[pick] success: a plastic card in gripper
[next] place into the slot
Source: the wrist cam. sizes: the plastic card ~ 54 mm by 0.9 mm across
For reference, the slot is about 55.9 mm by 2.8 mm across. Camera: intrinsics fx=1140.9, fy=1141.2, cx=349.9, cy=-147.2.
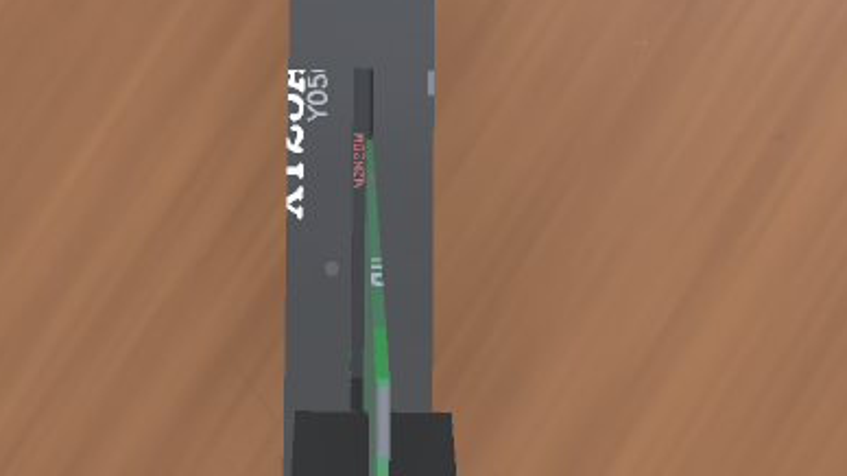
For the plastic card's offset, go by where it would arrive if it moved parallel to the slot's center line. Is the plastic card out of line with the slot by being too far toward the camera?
No
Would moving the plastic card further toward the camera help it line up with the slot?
Yes
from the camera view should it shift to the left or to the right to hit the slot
to the left
